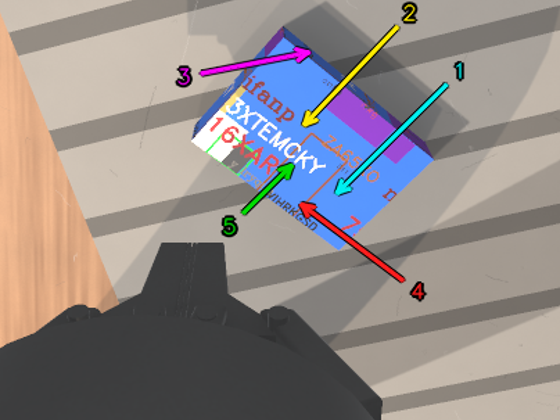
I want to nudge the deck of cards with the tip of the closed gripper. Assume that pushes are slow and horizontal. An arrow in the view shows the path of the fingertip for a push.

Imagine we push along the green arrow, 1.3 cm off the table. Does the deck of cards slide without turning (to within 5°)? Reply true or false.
true
